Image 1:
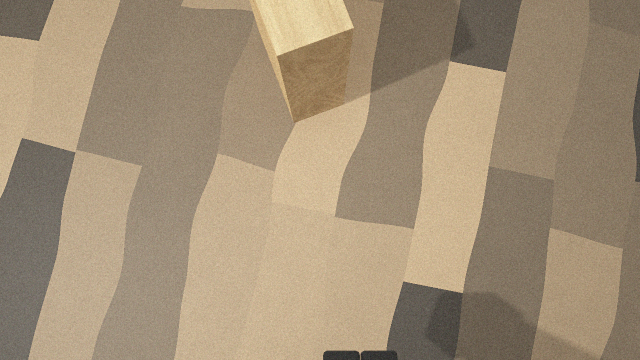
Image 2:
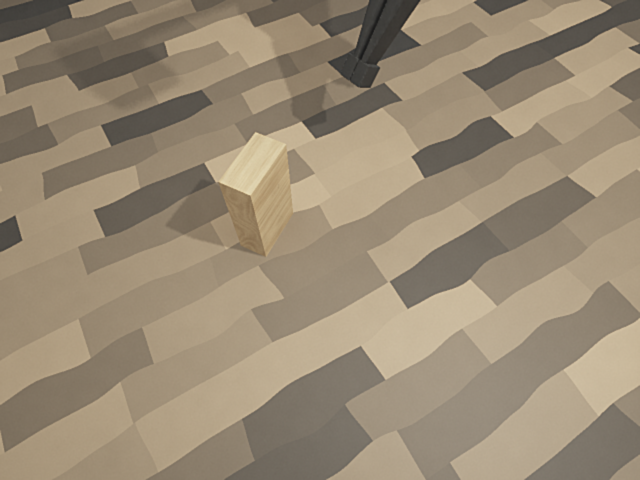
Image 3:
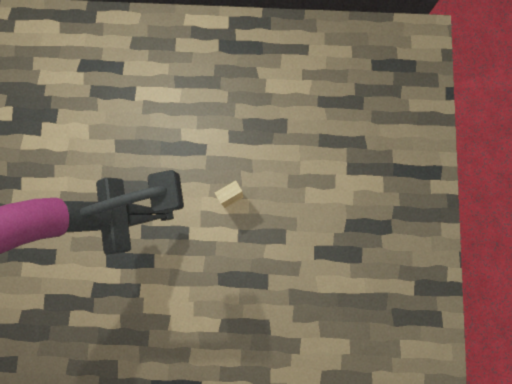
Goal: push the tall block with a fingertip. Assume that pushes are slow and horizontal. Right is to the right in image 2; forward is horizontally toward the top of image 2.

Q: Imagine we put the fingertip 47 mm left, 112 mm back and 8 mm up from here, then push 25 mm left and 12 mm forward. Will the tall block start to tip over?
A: Yes
